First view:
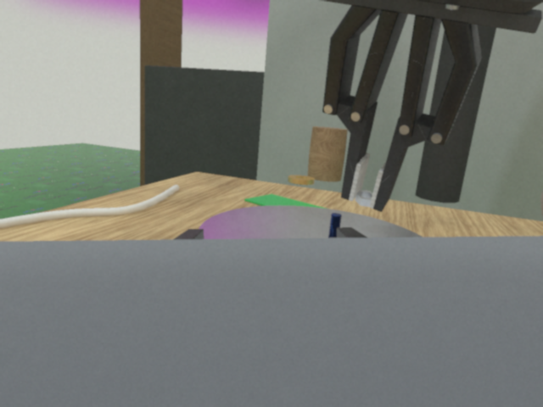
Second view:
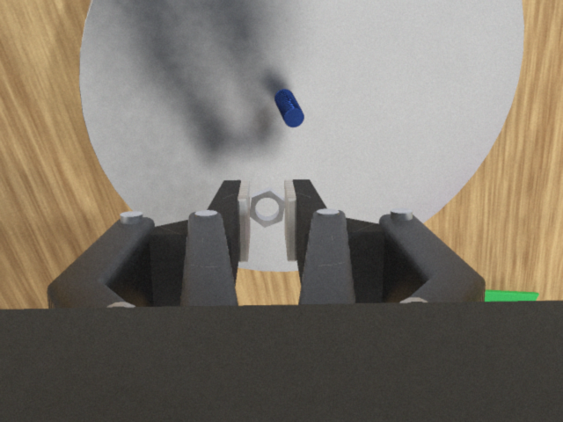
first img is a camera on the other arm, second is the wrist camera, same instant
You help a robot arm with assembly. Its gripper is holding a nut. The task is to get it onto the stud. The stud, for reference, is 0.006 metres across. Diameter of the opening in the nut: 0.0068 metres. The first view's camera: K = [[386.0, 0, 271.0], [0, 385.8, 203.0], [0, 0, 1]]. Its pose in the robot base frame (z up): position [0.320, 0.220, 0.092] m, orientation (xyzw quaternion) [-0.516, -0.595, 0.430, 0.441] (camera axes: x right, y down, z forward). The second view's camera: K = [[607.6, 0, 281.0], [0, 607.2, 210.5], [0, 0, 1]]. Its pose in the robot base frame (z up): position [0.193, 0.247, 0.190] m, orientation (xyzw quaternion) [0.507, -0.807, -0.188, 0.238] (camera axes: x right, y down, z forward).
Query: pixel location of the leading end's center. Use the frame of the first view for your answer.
(364, 201)

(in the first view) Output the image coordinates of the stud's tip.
(336, 214)

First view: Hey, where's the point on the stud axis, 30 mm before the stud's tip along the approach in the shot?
(343, 159)

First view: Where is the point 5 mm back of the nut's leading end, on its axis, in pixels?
(366, 194)

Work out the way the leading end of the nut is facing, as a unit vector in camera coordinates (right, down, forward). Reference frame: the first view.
[-0.07, 0.81, 0.58]

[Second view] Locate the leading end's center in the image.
(267, 205)

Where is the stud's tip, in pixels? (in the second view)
(294, 118)

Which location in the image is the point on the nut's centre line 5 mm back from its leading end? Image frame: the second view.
(267, 209)

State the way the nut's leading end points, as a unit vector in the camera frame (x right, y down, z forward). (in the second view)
[-0.03, -0.25, 0.97]

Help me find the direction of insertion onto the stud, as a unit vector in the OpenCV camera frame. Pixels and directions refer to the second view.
[-0.19, -0.54, 0.82]

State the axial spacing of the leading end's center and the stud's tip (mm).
4.1 mm

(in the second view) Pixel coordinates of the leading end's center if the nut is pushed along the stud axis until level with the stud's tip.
(264, 197)

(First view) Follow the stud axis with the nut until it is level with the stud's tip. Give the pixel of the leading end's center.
(363, 208)

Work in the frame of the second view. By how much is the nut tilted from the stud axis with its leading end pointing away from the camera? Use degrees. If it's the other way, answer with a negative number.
21

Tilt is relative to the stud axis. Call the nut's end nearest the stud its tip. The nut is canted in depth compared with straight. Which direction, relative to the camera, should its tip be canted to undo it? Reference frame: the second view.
Toward the camera

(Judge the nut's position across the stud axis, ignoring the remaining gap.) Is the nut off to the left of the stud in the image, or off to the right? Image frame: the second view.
It's off to the left.

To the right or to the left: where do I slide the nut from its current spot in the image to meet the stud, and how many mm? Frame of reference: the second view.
To the right, 16.4 mm

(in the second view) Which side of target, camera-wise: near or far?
Far.
